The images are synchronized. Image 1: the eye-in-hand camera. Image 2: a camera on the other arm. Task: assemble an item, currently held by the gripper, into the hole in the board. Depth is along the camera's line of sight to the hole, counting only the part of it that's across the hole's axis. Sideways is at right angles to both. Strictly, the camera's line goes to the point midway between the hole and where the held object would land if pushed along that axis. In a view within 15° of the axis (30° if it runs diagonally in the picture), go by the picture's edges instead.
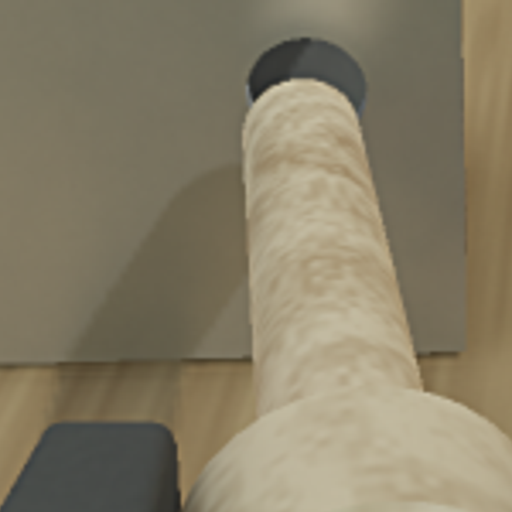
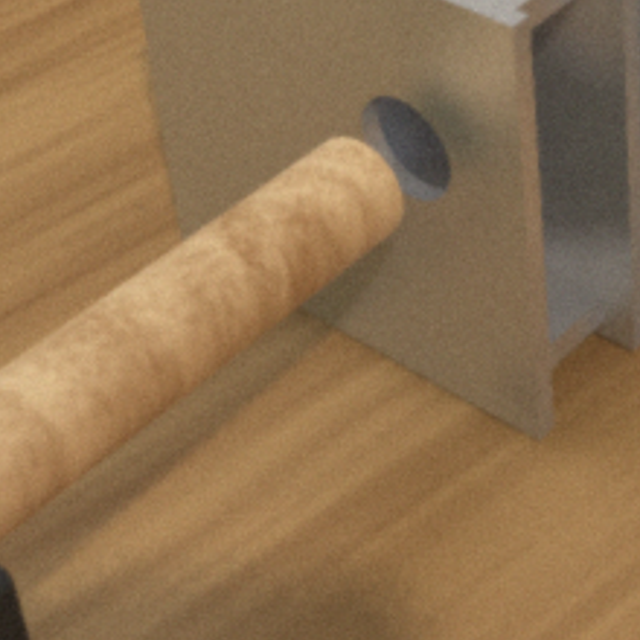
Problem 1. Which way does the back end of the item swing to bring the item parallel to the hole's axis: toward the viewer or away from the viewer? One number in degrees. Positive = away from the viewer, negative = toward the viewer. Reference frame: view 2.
9
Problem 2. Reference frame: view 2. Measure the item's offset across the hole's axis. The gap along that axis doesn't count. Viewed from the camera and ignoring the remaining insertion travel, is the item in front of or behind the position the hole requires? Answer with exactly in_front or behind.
behind
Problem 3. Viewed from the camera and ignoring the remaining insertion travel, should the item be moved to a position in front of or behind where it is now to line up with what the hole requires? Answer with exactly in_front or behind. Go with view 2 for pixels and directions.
in_front
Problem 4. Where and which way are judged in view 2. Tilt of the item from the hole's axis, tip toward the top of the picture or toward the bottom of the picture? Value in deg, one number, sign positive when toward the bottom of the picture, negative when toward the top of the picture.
0
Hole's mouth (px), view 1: (306, 92)
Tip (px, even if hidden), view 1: (300, 132)
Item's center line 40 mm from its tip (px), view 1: (341, 411)
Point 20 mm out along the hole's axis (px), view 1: (295, 224)
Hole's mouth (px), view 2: (405, 148)
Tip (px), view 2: (360, 186)
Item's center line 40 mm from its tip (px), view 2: (17, 440)
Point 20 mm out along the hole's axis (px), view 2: (240, 271)
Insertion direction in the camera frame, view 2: [0.63, -0.42, 0.65]
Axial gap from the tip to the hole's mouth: 5.5 mm
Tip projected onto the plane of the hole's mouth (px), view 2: (403, 153)
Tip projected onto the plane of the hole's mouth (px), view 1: (303, 100)
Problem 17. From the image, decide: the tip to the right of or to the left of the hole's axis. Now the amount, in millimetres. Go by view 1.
Left, 0.2 mm
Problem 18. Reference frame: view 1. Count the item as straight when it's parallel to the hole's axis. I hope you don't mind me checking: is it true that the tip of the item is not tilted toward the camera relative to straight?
Yes
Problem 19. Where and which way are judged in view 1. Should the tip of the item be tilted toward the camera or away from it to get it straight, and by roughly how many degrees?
Toward the camera, 7°
